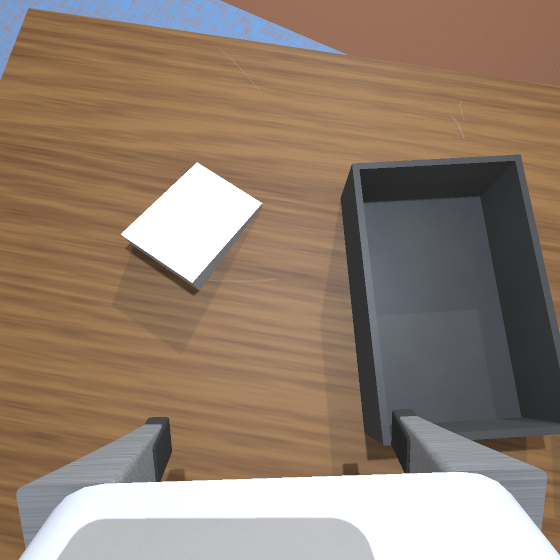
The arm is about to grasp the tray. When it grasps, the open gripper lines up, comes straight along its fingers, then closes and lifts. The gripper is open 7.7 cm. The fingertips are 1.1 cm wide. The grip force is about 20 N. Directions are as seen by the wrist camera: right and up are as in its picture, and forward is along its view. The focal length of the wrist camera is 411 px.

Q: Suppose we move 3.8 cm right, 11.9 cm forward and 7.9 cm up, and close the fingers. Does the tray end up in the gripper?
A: Yes

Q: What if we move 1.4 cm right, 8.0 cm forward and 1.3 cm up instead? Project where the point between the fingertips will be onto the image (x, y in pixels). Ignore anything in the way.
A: (306, 353)

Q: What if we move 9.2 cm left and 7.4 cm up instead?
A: (17, 219)

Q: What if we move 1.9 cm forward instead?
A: (281, 413)
